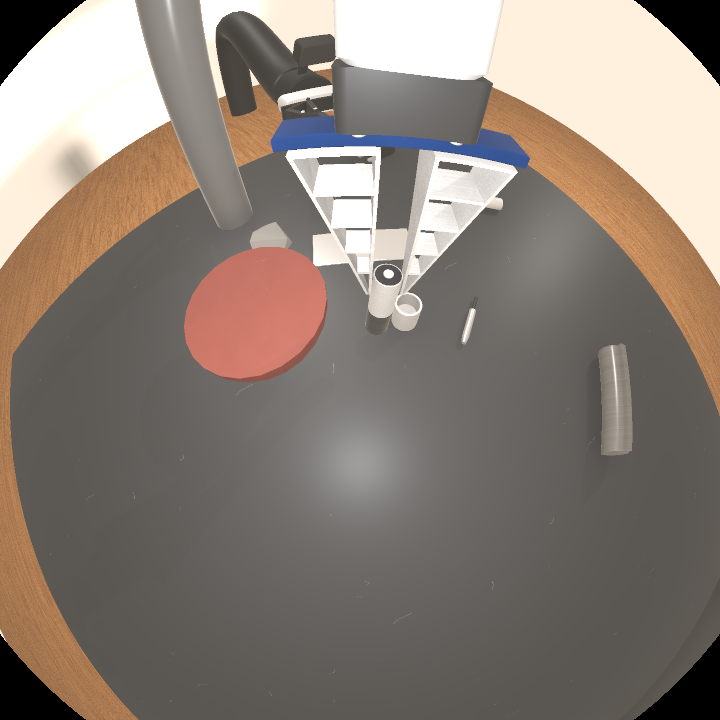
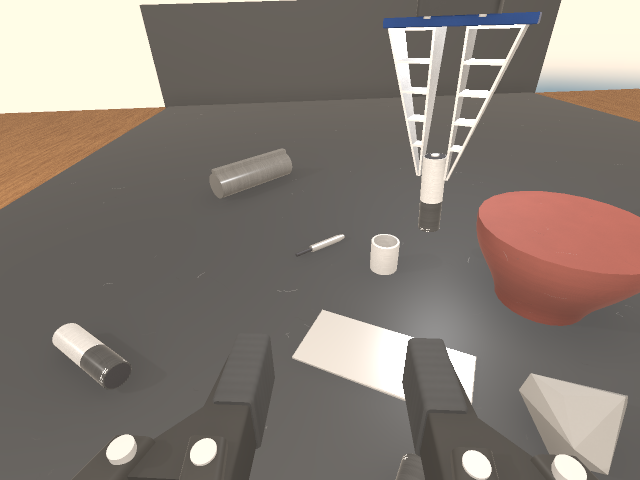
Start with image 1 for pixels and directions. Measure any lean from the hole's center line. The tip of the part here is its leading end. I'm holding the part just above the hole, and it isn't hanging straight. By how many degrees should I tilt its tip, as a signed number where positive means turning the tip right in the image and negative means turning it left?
3°
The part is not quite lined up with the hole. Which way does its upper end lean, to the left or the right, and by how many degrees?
To the right, 3°
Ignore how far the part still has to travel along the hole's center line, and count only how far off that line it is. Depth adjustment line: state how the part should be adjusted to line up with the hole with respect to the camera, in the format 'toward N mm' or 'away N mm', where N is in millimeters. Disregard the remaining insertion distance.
away 32 mm
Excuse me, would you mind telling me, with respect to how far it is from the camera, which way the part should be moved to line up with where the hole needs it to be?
Farther from the camera
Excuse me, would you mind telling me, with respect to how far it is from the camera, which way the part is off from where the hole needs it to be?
Too near the camera
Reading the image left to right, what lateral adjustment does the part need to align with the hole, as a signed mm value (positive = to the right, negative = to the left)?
+23 mm
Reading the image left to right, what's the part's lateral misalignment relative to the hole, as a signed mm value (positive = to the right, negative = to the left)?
-23 mm
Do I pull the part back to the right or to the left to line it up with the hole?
right
